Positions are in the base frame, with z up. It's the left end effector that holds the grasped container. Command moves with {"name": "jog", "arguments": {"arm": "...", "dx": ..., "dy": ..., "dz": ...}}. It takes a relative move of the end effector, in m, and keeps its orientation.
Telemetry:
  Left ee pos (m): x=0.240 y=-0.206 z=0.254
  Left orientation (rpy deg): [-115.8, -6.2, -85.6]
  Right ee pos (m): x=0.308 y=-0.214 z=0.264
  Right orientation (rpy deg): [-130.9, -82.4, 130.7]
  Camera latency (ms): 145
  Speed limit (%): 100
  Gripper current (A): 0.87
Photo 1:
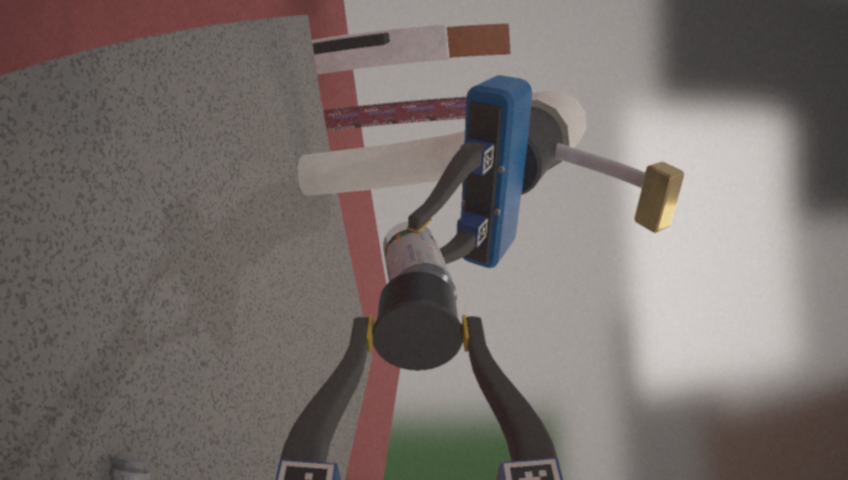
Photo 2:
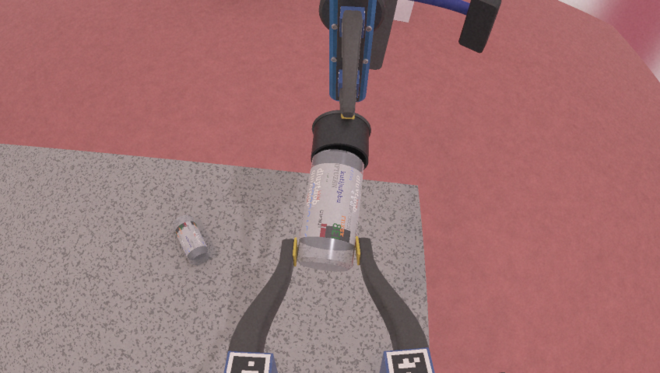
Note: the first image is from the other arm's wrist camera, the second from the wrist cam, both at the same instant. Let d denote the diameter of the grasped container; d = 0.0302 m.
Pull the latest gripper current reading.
0.87 A
